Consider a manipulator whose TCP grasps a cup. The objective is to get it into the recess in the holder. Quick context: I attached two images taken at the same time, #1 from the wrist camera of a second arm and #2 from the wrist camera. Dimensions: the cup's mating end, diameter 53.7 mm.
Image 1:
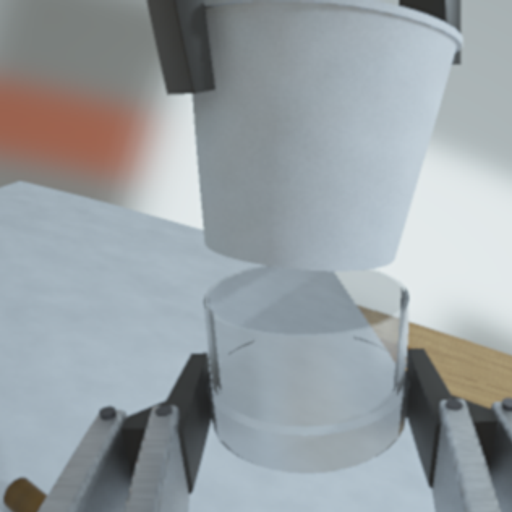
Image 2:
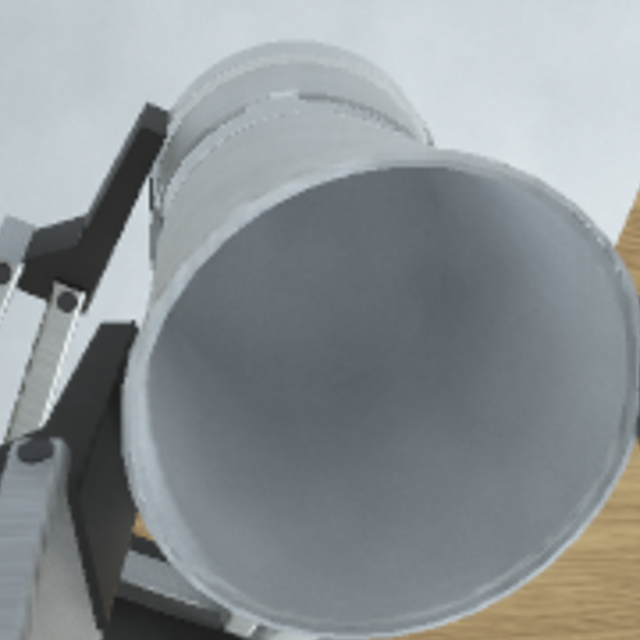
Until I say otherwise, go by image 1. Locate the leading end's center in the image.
(300, 246)

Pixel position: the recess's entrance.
(306, 292)

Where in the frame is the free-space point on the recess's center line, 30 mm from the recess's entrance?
(304, 189)

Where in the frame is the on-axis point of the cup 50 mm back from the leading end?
(317, 68)

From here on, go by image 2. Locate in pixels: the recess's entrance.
(304, 245)

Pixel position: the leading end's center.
(307, 257)

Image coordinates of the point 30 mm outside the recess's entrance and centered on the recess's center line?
(315, 310)

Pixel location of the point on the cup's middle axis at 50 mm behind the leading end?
(376, 379)

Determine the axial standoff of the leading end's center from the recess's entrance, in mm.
13.1 mm

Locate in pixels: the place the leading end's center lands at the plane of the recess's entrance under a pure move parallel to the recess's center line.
(302, 231)

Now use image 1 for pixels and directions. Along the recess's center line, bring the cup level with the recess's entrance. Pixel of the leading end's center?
(301, 289)

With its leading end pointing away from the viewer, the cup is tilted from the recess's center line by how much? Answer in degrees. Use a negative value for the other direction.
-4.5

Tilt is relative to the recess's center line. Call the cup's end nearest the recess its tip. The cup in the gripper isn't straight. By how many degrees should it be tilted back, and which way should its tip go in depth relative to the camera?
4.5°, tip away from the camera

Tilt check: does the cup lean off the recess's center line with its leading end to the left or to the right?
Left

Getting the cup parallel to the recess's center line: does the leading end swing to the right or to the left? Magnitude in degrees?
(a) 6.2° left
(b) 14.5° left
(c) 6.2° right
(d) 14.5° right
c

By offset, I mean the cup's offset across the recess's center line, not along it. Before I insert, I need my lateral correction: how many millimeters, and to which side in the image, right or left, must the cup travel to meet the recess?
1.6 mm, right

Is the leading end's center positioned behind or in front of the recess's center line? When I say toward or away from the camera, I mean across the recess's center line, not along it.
Behind

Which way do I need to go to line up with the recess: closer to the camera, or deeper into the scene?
Closer to the camera.
